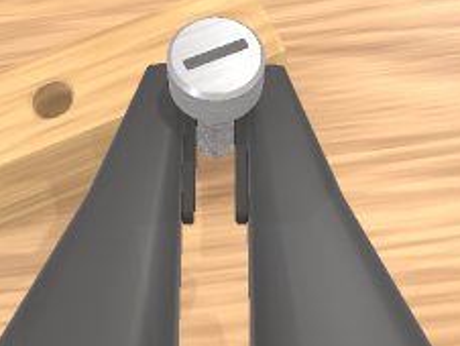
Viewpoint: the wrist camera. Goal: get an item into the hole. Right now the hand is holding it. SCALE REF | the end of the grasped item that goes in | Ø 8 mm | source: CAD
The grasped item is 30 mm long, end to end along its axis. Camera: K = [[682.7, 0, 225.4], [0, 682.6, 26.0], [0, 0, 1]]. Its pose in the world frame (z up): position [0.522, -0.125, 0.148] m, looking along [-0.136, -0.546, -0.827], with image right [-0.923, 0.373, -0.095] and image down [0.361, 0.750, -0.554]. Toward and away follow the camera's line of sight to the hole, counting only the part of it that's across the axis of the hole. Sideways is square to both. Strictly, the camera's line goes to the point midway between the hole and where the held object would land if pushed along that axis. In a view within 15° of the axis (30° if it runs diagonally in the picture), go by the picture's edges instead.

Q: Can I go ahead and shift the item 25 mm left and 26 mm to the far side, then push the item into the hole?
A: No. Tilt the item's upper end 6° left, pivoting on its tip. Then make that move, and guide it straight in.
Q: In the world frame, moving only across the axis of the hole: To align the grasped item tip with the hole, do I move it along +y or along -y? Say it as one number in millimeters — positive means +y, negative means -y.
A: -23
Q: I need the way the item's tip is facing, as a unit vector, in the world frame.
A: [0.11, -0.02, -0.99]
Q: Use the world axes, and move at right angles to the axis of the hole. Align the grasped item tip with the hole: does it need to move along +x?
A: yes
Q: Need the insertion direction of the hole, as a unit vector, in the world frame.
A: [0.00, 0.00, -1.00]
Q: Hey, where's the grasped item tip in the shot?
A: (215, 139)
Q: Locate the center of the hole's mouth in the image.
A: (51, 98)
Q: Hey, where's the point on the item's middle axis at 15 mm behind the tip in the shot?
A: (215, 101)
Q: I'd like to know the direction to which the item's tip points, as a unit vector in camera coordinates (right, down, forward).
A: [-0.02, 0.57, 0.82]
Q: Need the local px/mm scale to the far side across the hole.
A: 4.1
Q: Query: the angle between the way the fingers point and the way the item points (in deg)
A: 90°
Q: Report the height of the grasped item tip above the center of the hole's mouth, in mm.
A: 2 mm
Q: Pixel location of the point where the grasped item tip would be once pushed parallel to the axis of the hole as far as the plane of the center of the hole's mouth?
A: (216, 144)
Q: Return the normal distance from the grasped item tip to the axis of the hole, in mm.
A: 36 mm
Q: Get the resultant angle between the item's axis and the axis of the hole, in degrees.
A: 6°
